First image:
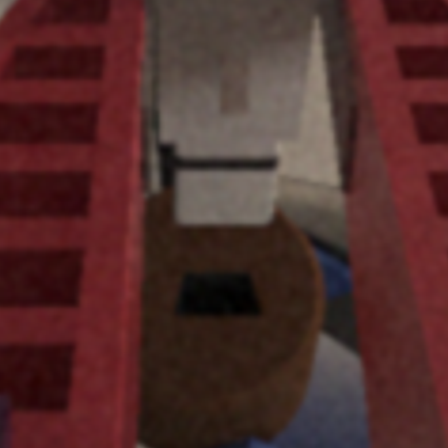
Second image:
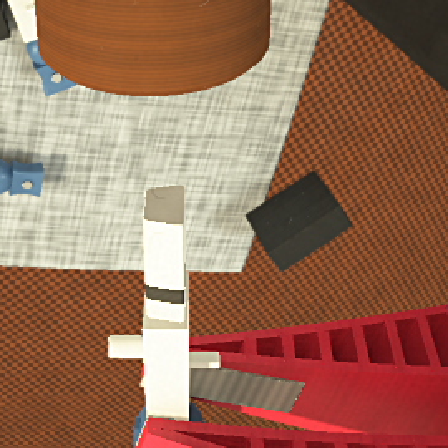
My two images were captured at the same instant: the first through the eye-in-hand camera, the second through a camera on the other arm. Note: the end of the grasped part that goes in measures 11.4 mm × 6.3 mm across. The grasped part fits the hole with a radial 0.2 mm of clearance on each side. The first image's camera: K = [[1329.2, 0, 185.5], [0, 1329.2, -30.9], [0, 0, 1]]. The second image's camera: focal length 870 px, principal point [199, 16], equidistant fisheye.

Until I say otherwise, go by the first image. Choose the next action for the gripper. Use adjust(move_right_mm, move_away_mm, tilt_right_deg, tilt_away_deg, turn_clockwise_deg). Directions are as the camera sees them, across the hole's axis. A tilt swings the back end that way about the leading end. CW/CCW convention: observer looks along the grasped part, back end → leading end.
adjust(-0.1, 0.1, 0, 0, 0)
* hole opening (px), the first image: [217, 293]
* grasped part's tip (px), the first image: [222, 200]
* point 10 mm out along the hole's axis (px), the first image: [219, 260]
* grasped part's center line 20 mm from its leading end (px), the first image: [228, 110]
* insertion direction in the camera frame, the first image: [0.00, 0.62, 0.79]
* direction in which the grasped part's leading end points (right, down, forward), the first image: [-0.01, 0.62, 0.79]
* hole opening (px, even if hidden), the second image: [160, 51]
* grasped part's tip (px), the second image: [164, 204]
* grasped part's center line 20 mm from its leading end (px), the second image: [166, 300]
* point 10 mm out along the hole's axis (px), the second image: [161, 113]
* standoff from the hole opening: 26.2 mm
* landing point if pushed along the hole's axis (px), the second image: [160, 51]
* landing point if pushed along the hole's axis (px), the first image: [218, 294]
